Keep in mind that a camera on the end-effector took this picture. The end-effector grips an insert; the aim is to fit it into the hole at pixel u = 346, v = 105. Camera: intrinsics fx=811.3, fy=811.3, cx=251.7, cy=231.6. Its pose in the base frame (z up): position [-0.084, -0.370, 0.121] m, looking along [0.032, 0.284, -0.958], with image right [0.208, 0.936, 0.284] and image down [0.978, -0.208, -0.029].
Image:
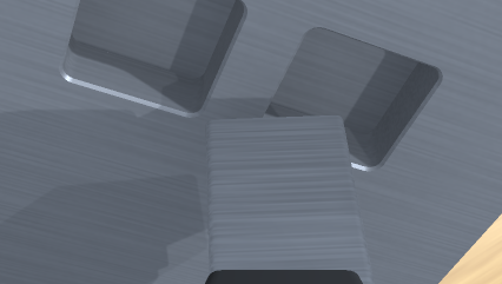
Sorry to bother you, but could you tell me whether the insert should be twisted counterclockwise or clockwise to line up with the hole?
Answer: Clockwise
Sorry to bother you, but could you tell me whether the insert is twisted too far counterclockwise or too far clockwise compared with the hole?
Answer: Counterclockwise
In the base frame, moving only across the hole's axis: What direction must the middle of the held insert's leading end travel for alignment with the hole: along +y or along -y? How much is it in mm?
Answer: +y, 7.6 mm
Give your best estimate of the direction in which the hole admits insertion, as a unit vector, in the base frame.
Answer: [-0.70, 0.35, -0.62]
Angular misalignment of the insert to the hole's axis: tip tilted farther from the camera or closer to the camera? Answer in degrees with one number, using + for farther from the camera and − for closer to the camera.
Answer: -1
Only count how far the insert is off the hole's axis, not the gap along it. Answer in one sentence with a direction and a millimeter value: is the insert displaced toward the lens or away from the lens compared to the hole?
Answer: It is displaced 3.9 mm away from the lens.
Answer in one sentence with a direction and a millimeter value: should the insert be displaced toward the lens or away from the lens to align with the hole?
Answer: It should be displaced 3.9 mm toward the lens.
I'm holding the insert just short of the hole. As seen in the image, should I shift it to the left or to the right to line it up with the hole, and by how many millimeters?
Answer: To the right, 8.9 mm
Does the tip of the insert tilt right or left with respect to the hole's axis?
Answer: left
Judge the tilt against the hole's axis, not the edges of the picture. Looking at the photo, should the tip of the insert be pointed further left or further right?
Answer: It should be pointed further right.
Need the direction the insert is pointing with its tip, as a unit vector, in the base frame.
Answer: [-0.73, 0.29, -0.62]
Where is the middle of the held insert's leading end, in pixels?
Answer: (273, 167)
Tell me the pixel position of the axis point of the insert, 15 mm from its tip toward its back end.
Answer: (283, 267)
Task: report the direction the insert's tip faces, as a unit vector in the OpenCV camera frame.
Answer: [-0.05, -0.75, 0.66]
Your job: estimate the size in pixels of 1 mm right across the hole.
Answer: 8.6
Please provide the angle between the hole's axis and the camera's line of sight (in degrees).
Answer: 39 deg
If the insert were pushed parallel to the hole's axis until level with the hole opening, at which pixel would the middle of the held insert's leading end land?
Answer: (272, 135)
